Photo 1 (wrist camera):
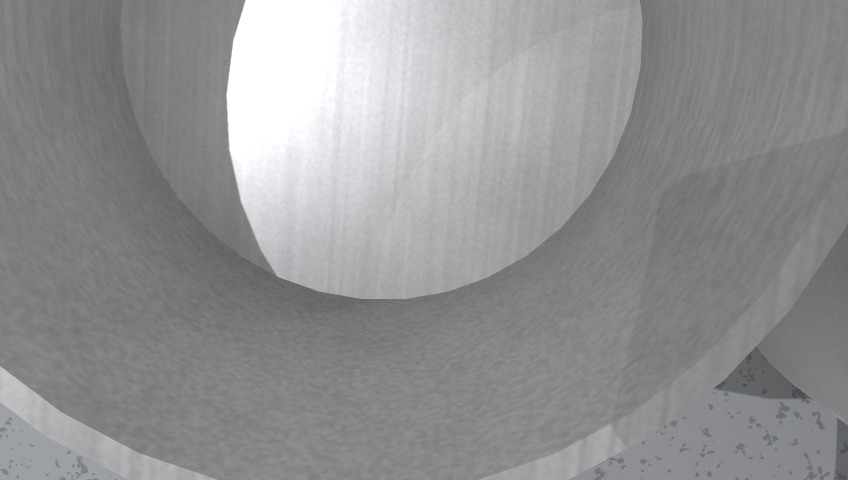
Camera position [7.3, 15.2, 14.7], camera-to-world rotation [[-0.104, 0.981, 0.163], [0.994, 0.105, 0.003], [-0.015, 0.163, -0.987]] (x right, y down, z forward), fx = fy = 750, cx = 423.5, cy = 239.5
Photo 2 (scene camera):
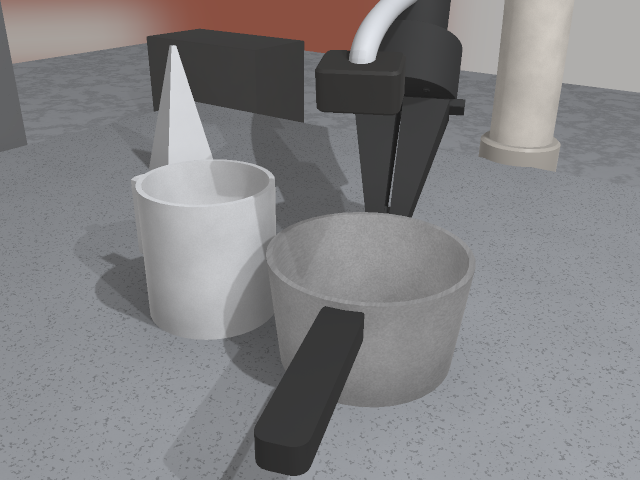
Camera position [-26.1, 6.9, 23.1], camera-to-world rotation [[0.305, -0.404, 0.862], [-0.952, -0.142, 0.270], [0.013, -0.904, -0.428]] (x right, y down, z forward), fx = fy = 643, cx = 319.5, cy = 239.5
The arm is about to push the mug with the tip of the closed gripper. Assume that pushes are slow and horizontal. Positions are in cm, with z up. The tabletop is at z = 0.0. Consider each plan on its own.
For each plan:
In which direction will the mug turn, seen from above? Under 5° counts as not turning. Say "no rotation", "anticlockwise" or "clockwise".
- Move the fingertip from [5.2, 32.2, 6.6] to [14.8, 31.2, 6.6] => clockwise
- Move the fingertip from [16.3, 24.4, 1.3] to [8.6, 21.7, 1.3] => clockwise
